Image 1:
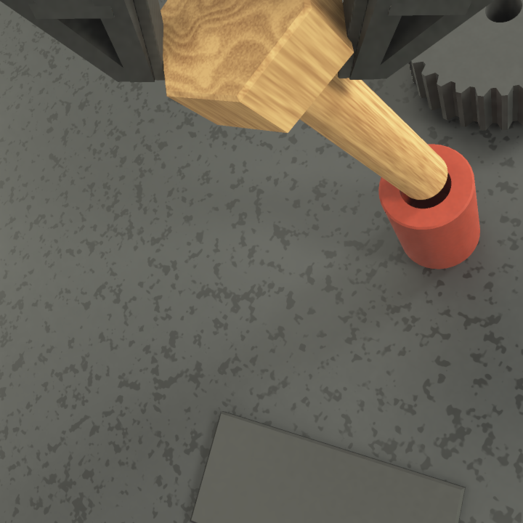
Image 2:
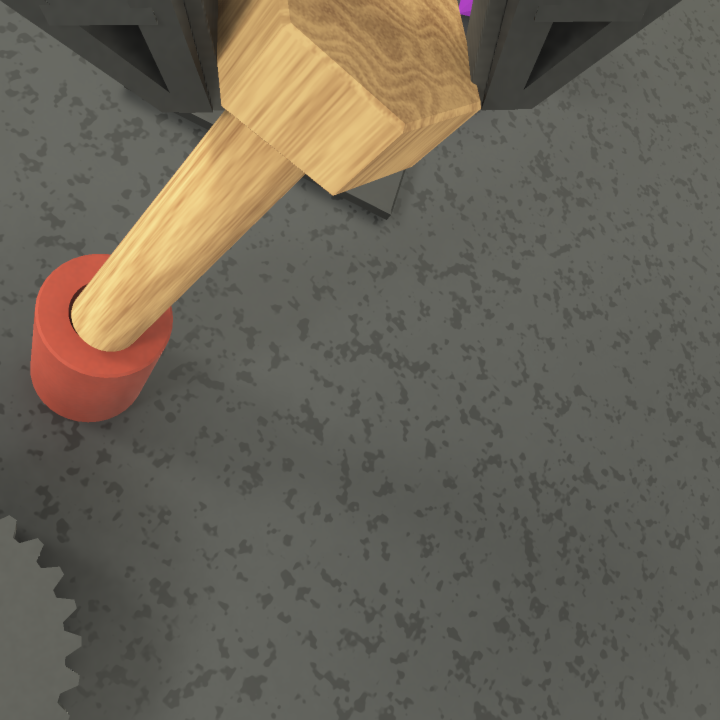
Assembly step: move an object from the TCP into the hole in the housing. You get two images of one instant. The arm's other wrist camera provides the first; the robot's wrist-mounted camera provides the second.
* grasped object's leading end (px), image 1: (423, 176)
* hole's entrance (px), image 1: (424, 185)
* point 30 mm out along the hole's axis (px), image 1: (402, 109)
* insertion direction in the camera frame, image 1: [0.38, 0.30, 0.88]
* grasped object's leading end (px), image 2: (106, 319)
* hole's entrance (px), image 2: (106, 313)
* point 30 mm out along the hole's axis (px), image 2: (134, 222)
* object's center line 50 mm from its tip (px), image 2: (282, 123)
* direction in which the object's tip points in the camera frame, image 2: [-0.59, 0.35, 0.73]
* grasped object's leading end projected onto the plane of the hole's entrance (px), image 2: (105, 322)
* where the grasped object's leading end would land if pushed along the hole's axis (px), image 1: (424, 179)
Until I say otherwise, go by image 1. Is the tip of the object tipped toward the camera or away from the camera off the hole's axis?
away
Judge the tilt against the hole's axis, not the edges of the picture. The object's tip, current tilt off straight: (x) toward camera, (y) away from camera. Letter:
y
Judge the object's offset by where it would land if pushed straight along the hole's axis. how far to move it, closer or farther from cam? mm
closer, 1.4 mm
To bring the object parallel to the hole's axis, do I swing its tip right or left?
left
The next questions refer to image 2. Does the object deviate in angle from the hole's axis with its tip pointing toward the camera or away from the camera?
toward
